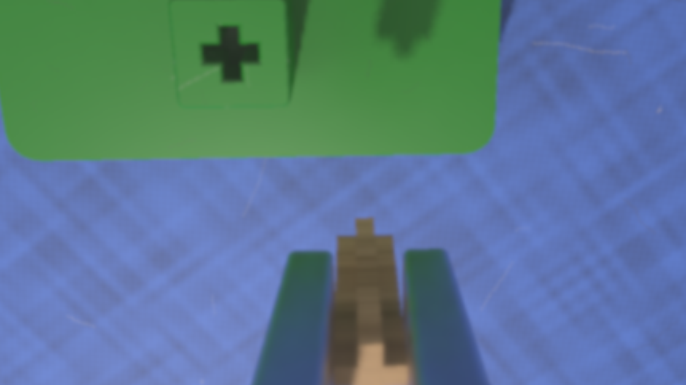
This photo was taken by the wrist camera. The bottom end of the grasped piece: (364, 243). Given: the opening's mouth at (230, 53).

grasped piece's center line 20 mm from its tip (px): (367, 299)
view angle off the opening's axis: 18°
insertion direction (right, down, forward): [-0.02, -0.39, 0.92]
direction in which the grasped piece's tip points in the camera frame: [-0.03, -0.33, 0.94]
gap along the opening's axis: 13.9 mm
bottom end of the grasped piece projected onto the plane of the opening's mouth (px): (364, 207)
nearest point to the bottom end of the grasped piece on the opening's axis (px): (219, 79)
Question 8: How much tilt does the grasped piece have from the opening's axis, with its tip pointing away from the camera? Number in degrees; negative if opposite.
4
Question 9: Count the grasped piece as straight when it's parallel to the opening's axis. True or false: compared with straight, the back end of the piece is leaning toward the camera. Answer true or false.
true
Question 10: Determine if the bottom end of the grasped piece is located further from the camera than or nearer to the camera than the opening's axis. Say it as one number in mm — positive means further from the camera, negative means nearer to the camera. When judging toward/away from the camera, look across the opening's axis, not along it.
24.3
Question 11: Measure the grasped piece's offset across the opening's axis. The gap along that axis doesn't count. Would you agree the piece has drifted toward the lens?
No
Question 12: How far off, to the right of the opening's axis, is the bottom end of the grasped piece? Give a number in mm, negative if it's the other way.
26.8
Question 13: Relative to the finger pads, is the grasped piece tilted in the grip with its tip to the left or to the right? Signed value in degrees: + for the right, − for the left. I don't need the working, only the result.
-1
